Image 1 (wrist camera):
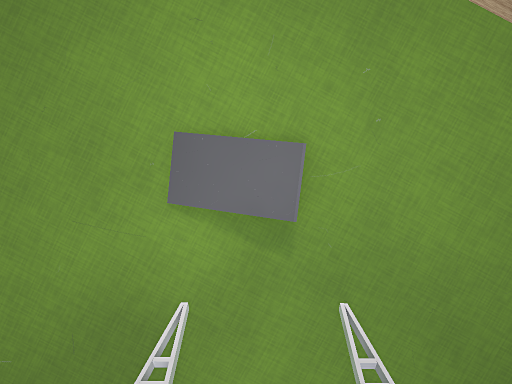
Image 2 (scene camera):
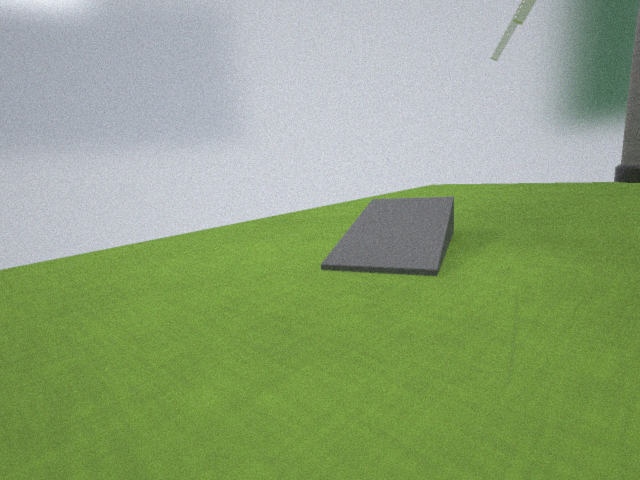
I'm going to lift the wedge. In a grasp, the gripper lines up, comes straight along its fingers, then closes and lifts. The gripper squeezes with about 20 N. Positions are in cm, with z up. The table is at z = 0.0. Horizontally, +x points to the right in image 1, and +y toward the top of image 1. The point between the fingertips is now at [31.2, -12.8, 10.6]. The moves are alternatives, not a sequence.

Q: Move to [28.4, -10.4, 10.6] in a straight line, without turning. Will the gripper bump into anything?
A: No

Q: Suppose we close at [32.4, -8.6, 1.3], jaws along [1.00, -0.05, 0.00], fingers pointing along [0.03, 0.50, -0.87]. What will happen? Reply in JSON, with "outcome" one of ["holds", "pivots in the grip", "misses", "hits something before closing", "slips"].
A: {"outcome": "hits something before closing"}

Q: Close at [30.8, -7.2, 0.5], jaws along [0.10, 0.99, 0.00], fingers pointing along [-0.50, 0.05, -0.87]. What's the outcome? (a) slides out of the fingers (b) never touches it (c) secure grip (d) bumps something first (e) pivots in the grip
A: c
